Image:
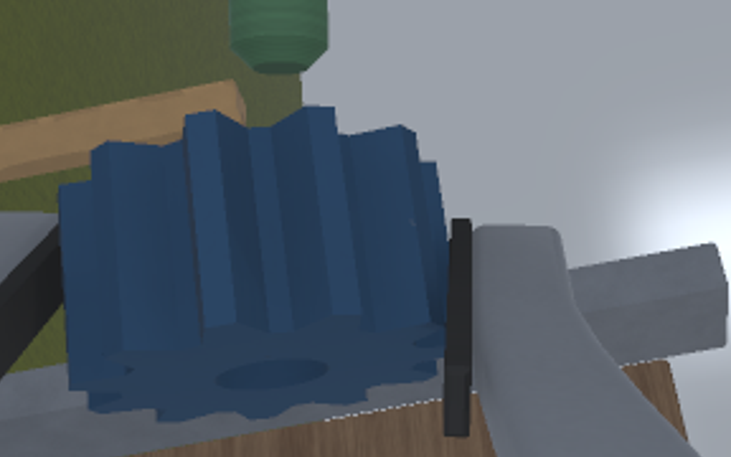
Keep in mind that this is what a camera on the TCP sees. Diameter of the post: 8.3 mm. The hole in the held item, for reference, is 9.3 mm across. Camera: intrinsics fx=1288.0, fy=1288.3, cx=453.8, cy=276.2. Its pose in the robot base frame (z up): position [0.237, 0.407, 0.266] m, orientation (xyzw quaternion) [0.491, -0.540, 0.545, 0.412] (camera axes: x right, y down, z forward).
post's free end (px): (280, 68)
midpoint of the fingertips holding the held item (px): (272, 239)
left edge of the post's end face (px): (252, 68)
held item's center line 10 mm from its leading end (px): (264, 300)
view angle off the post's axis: 76°
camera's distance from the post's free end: 11.1 cm
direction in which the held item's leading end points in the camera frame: [-0.15, -0.94, 0.30]
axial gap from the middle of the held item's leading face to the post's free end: 10 mm
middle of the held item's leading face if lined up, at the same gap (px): (283, 184)
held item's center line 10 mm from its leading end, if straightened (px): (255, 306)
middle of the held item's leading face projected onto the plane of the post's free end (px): (248, 74)
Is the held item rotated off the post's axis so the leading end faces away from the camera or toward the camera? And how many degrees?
14° away
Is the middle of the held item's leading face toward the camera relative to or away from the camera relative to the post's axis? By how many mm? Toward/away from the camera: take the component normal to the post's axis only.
2 mm away
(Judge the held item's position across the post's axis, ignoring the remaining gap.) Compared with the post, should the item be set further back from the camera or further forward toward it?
Further forward
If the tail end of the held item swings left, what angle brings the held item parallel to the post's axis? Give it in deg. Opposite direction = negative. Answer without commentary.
4
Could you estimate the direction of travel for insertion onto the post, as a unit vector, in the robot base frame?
[0.99, 0.00, 0.14]
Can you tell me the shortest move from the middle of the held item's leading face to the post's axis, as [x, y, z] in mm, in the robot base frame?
[-0.4, 1.4, 3.0]
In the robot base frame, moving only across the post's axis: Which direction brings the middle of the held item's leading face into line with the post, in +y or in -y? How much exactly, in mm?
1 mm +y
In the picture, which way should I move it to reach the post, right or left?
right
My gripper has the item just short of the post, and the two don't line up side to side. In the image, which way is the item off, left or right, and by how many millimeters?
Left, 3 mm
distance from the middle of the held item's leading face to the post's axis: 3 mm
